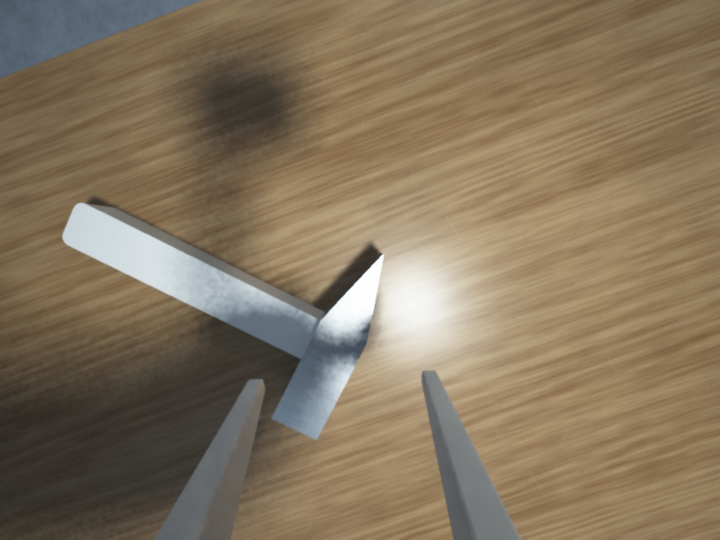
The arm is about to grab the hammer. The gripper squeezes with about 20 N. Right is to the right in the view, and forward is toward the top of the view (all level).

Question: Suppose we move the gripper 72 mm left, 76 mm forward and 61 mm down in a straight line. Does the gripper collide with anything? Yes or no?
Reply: No
